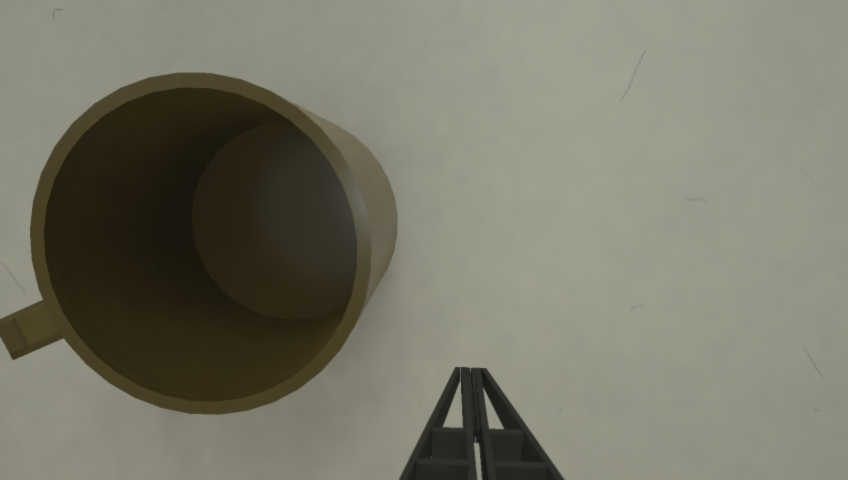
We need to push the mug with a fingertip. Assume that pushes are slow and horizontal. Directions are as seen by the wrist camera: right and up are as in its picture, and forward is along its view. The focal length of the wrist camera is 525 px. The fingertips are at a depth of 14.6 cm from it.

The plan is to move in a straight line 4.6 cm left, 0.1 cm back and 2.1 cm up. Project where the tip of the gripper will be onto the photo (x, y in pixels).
(305, 299)

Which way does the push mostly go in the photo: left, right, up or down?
left

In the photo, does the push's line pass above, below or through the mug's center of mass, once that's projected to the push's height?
Through it

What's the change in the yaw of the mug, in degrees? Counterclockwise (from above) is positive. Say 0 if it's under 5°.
0

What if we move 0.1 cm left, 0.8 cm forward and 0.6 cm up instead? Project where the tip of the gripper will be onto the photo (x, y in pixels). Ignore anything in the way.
(464, 348)

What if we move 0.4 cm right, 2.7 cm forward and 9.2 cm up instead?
(475, 73)

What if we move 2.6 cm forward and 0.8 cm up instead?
(463, 330)

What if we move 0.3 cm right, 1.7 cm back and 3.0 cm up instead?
(488, 268)

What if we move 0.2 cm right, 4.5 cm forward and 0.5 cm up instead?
(465, 327)
